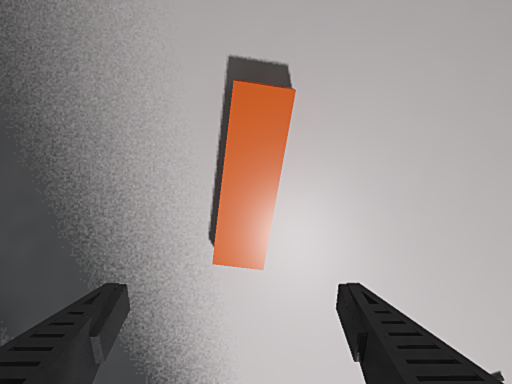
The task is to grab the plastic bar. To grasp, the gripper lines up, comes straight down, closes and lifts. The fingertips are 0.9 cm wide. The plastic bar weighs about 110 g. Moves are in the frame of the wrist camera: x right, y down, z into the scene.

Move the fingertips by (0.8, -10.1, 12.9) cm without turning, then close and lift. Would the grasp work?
Yes

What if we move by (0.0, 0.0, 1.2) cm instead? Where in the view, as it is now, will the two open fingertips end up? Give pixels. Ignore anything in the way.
(143, 284) and (327, 284)

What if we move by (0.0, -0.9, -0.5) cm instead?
(122, 267) and (340, 267)

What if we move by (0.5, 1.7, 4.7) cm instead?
(181, 301) and (322, 300)

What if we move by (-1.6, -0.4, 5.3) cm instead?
(137, 250) and (273, 250)

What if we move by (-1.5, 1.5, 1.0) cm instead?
(93, 335) and (282, 334)

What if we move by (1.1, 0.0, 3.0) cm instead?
(187, 271) and (346, 271)

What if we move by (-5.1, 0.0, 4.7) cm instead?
(52, 262) and (194, 262)

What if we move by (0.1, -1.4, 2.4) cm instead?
(156, 238) and (323, 238)
